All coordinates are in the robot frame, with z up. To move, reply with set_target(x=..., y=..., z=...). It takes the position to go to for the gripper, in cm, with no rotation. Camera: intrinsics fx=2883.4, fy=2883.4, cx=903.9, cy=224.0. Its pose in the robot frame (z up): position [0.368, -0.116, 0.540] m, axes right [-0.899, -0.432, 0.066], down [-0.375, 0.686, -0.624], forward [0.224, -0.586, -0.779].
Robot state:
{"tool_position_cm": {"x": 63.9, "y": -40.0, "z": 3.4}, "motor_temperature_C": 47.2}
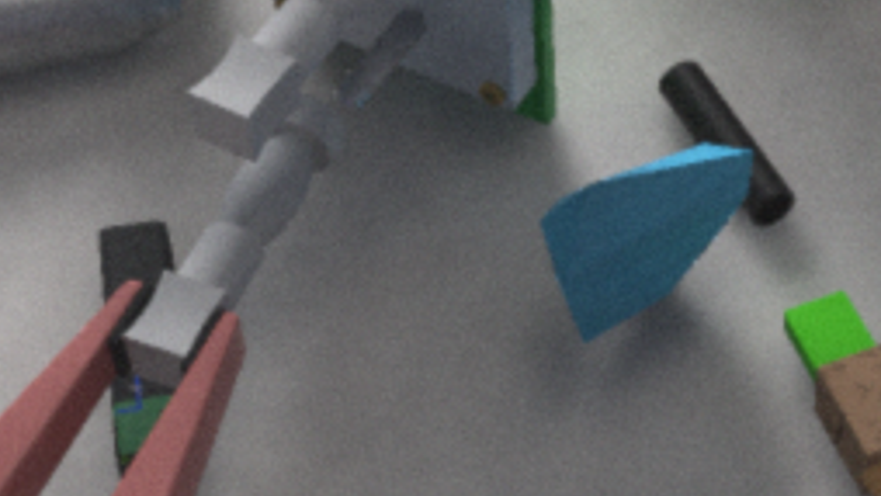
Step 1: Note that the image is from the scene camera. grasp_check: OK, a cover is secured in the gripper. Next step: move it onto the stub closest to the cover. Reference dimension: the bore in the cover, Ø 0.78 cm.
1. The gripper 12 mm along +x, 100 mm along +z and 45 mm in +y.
set_target(x=65.1, y=-35.5, z=13.4)
